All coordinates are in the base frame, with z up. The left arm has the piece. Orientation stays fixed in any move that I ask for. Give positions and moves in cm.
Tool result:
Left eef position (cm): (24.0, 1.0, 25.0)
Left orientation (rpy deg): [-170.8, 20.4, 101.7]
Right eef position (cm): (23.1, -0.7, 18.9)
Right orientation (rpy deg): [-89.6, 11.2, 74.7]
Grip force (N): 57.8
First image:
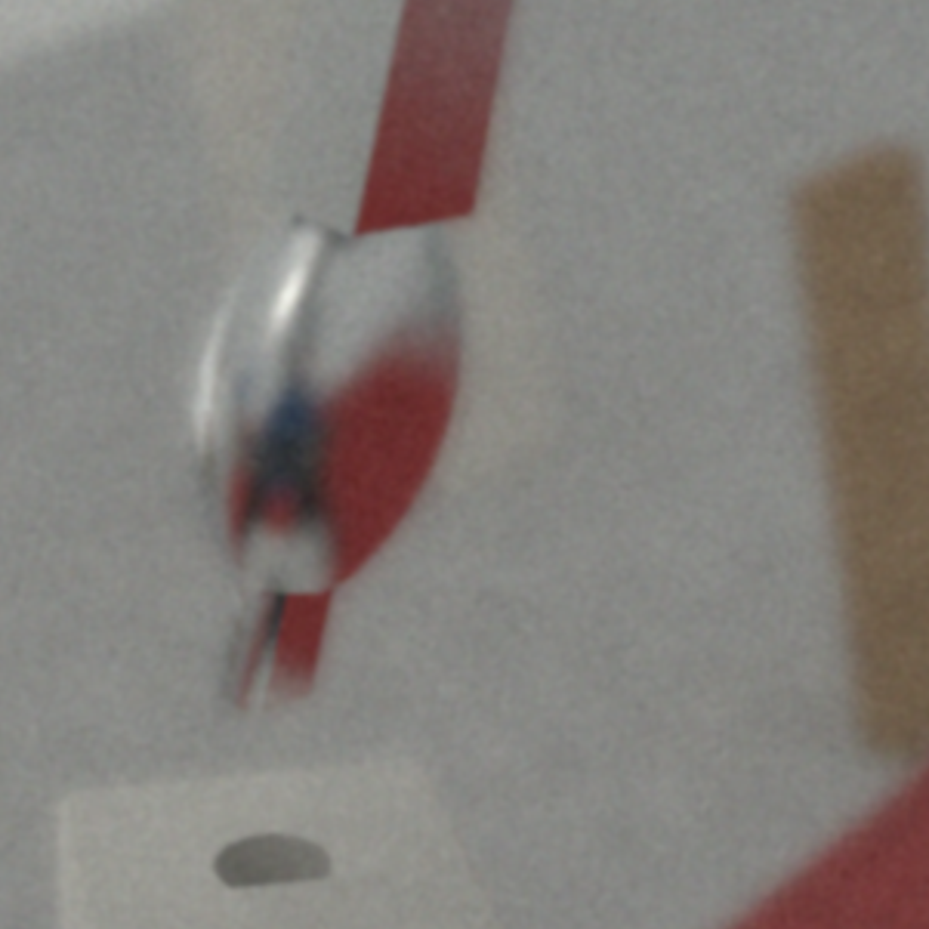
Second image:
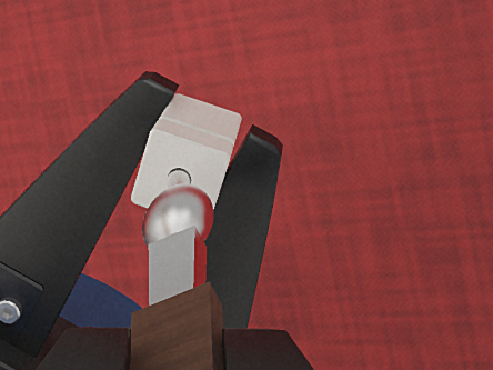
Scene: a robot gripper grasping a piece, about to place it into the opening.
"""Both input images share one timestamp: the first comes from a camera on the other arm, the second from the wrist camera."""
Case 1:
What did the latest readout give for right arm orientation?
[-89.6, 11.2, 74.7]

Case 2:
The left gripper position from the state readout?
(24.0, 1.0, 25.0)
